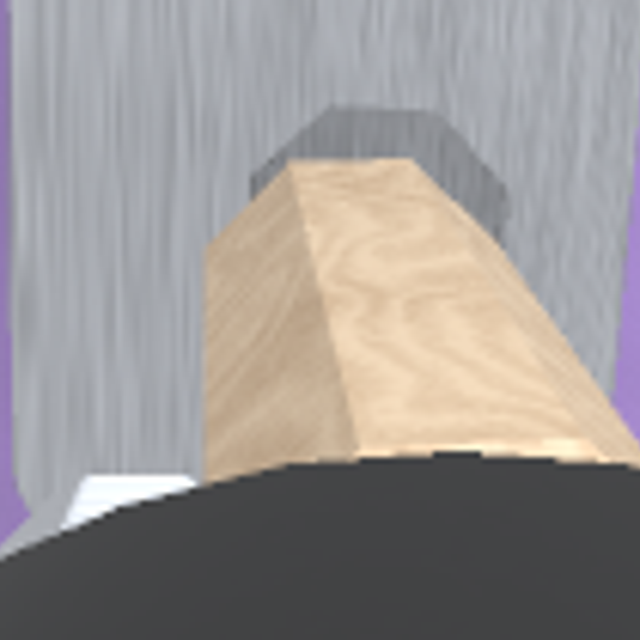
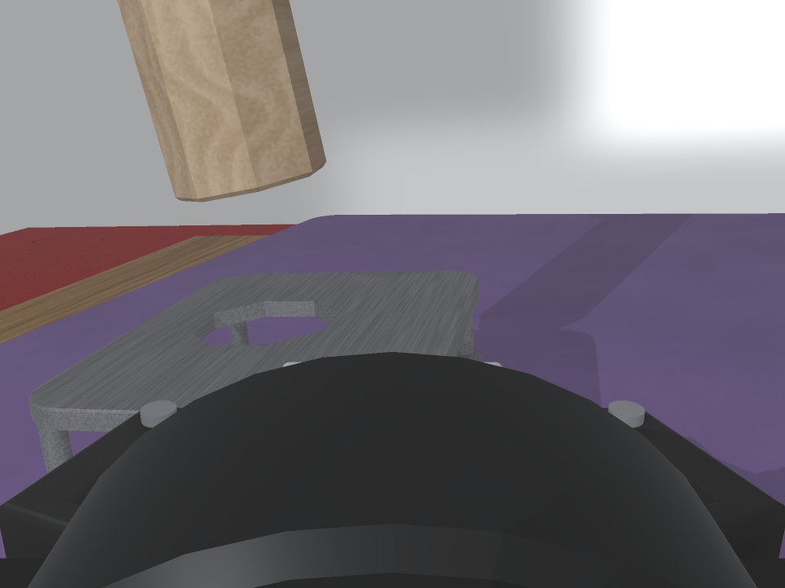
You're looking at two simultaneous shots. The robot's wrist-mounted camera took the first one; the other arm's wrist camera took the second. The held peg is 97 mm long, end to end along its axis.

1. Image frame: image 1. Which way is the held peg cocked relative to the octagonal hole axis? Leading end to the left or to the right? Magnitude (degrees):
Left, 7.2 degrees
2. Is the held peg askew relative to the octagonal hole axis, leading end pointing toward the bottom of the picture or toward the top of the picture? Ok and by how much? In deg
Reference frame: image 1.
Down, 2.5 degrees
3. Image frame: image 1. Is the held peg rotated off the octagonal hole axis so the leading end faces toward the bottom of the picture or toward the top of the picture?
Down
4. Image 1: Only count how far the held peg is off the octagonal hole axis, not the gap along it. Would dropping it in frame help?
Yes
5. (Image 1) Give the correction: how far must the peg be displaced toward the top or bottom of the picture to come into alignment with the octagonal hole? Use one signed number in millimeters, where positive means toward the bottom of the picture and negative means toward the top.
+1.0 mm
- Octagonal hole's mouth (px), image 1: (377, 234)
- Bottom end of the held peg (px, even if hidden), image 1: (351, 300)
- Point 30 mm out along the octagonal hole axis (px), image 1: (367, 303)
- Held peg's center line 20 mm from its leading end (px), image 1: (366, 350)
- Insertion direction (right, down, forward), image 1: [0.00, -0.29, 0.96]
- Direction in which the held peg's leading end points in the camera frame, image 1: [-0.13, -0.25, 0.96]
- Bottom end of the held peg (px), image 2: (253, 183)
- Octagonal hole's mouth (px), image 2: (264, 321)
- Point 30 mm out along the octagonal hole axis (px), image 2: (248, 192)
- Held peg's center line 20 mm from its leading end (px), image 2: (229, 91)
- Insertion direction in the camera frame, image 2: [0.07, 0.96, 0.27]
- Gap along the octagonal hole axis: 32.0 mm
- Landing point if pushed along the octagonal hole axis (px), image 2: (270, 322)
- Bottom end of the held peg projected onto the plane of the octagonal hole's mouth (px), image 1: (364, 227)
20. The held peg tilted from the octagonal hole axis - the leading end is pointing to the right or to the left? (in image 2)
Right
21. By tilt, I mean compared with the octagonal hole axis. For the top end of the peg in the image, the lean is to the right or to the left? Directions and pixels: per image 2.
left
